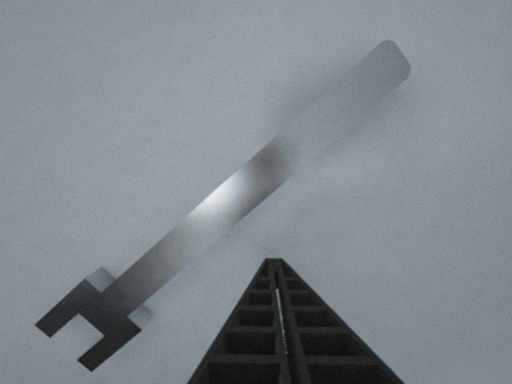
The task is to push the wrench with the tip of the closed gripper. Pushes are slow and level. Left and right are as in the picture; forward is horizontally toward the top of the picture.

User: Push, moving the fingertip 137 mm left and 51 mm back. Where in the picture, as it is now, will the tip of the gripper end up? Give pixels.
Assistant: [73, 333]

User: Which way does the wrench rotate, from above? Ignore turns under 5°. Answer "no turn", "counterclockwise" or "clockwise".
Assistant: clockwise

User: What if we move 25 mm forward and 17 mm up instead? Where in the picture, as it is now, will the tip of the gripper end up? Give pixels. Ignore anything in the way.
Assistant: [276, 241]

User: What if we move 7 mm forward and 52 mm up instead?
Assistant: [285, 327]
